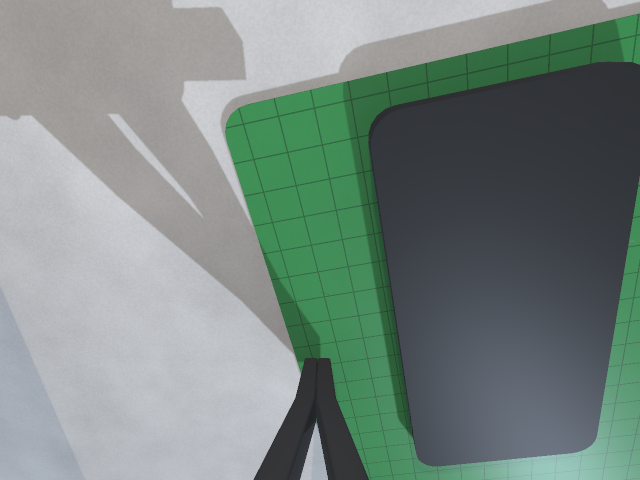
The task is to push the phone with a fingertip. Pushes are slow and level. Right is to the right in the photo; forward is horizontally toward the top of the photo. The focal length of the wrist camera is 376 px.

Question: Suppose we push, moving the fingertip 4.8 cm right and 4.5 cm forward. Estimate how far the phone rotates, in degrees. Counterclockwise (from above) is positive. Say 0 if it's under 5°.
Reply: -21
